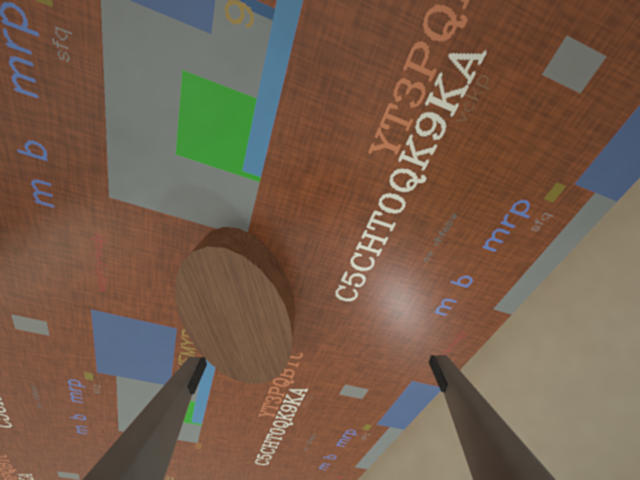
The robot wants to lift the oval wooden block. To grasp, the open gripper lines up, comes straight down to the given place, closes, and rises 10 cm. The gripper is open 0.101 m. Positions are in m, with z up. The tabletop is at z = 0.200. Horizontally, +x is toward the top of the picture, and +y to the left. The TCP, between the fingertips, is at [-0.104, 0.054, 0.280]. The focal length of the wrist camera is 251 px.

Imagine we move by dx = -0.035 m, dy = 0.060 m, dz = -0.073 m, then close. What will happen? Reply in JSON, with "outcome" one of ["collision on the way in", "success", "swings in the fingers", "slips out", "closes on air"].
{"outcome": "success"}

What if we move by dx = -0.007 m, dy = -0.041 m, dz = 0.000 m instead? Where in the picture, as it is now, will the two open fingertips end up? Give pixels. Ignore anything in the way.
[297, 369] and [512, 367]
